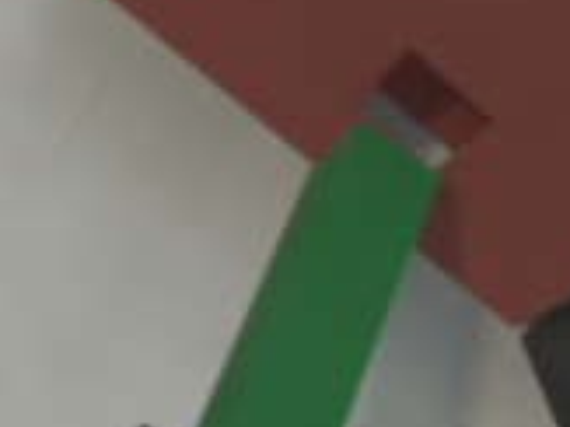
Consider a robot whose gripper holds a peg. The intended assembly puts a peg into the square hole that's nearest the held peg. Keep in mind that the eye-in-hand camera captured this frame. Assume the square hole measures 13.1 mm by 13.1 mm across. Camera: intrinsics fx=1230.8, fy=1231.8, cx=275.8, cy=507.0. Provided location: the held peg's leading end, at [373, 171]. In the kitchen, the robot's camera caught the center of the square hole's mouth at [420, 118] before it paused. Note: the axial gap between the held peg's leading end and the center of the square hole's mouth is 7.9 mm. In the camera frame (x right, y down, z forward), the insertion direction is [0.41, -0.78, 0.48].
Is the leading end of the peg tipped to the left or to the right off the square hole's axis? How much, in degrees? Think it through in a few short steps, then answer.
Leading end at [373, 171]
30 mm back along its center line: [295, 361]
If it were straight, that would be at [274, 346]
The difference has a component of 25.9 px to the right
At about 8.96 px/mm, that's 25.9 / 8.96 = 2.9 mm
Its back end leans asin(2.9 / 30) = 6° that way, so its leading end points to the left
Final answer: 6° left
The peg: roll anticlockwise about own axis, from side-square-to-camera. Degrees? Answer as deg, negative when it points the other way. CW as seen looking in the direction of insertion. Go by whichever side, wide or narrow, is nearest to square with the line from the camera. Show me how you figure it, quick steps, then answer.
Across its leading end, its midline runs from [334, 143] to [411, 198]
Square to the camera, that would run from [328, 152] to [418, 190]
So it's rolled about 18° clockwise
Final answer: -18
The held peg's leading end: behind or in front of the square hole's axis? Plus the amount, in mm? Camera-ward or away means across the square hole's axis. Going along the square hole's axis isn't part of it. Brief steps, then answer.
Leading end at [373, 171], square hole at [420, 118]
Gap along the axis ≈ 7.9 mm
Pushed straight in, it lands at [396, 131]
Its miss has a component of 23.0 px away from the viewer
Scale that way ≈ 6.1 px/mm
Offset = 23.0 / 6.1 = 3.8 mm
Final answer: 3.8 mm behind
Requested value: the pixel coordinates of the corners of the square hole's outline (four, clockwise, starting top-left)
[409, 52], [492, 124], [429, 178], [351, 112]
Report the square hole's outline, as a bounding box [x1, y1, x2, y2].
[351, 52, 492, 178]
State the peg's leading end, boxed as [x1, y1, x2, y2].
[310, 117, 439, 221]
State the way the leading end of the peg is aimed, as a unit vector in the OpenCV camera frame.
[0.33, -0.83, 0.45]
